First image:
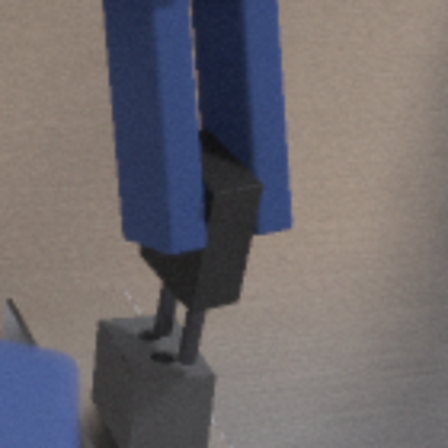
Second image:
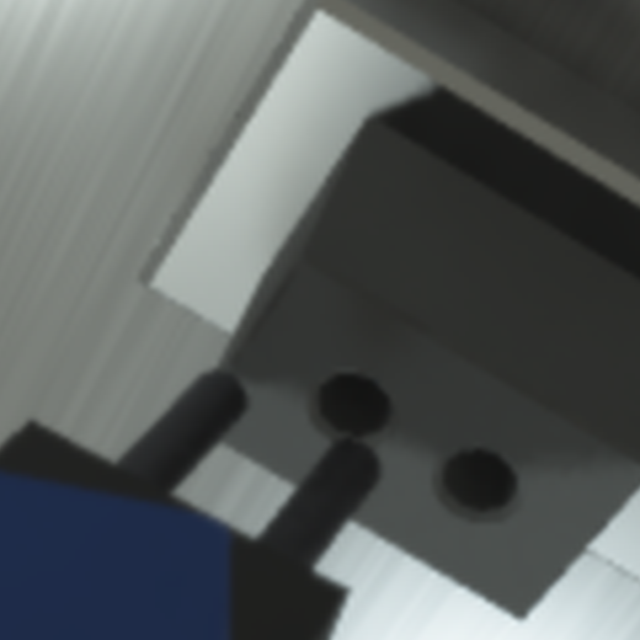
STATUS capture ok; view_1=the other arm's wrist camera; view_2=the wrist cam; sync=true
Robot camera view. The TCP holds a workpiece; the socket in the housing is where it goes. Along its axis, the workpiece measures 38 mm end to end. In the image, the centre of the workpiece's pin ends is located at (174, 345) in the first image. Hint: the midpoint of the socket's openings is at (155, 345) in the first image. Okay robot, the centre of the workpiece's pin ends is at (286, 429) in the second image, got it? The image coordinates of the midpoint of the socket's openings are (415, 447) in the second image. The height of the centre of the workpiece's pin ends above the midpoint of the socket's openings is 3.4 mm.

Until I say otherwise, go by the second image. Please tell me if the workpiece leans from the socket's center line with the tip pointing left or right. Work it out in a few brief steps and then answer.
Tip at (286, 429)
10 mm back along its center line: (203, 527)
If it were straight, that would be at (236, 548)
The difference has a component of 37.9 px left
At about 20.53 px/mm, that's 37.9 / 20.53 = 1.8 mm
Its rear end leans asin(1.8 / 10) = 10° that way, so its tip points right
Final answer: Right
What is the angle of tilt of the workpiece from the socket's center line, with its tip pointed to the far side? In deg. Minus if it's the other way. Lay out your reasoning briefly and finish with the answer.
If it were straight, the workpiece would be seen about 39° from end-on
It's seen about 38° from end-on
Its rear end leans 39 - 38 = 1° to the near side, so its tip points to the far side
Final answer: 1
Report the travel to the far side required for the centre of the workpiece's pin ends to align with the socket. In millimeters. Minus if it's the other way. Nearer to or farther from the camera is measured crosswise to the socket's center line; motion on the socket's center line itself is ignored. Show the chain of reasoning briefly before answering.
The second image: tip at (286, 429), socket at (415, 447)
The first image: tip at (174, 345), socket at (155, 345)
Let g be the gap along the axis, d the offset away from the second image's camera, and s the offset to the right in the second image
s ≈ -6.8 mm
In the second image it looks 1.3 mm out along the axis: 0.61 g + 0.79 d + 0.04 s = 1.3
In the first image it looks 0.2 mm out along the axis: 0.88 g + 0.26 d + 0.39 s = 0.2
Solving: g = 3.4 mm, d = -0.7 mm
Final answer: 0.7
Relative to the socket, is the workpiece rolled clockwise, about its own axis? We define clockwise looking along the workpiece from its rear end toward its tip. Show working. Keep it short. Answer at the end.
Across its tip, its midline runs from (197, 383) to (379, 477)
Matched to the socket, that would run from (204, 366) to (369, 493)
So it's rolled about 13° counterclockwise
Final answer: No
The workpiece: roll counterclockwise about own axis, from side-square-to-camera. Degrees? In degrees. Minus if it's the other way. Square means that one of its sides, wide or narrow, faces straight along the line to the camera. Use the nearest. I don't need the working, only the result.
17
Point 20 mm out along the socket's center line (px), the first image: (165, 239)
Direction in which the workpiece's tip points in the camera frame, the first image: [-0.12, 0.82, 0.56]
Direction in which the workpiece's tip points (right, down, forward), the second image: [0.41, -0.38, 0.83]
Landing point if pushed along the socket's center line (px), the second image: (302, 393)
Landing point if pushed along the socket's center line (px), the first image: (172, 363)
